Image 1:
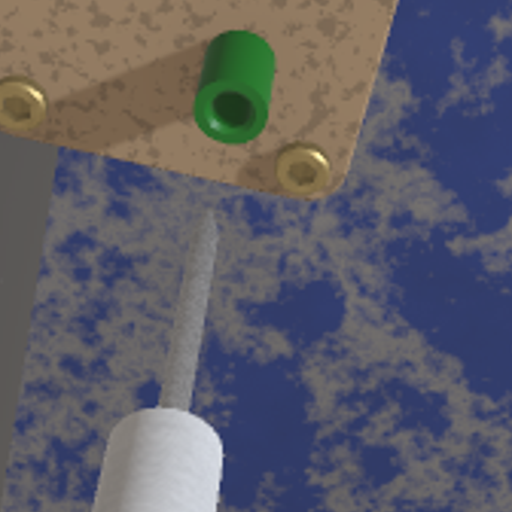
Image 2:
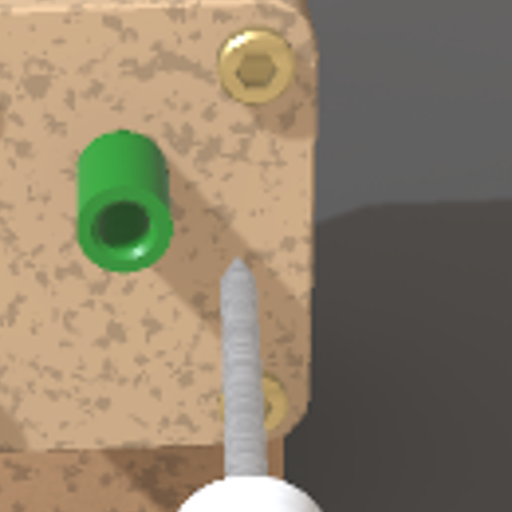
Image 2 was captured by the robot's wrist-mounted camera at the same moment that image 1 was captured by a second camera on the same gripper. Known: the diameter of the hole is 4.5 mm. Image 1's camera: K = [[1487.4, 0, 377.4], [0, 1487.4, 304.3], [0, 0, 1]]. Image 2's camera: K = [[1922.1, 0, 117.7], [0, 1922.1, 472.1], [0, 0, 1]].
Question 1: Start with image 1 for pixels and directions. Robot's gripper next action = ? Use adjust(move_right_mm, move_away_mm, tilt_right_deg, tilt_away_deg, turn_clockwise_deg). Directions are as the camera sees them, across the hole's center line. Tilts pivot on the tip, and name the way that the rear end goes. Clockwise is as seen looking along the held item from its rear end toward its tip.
adjust(0.3, -9.1, 0, 3, 0)
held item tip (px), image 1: (209, 211)
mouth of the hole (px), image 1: (230, 112)
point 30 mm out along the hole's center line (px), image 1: (198, 281)
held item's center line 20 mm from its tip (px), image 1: (189, 320)
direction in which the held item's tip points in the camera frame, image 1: [0.01, -0.59, 0.81]
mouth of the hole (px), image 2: (124, 230)
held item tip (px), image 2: (237, 259)
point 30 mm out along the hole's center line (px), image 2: (131, 420)
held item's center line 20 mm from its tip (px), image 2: (242, 386)
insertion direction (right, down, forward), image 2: [-0.01, -0.56, 0.83]
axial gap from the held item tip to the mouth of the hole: 6.0 mm
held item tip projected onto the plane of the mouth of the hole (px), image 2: (232, 226)
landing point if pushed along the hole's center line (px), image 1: (215, 180)
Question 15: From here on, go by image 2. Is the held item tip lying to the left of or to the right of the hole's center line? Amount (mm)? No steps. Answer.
9.1 mm right
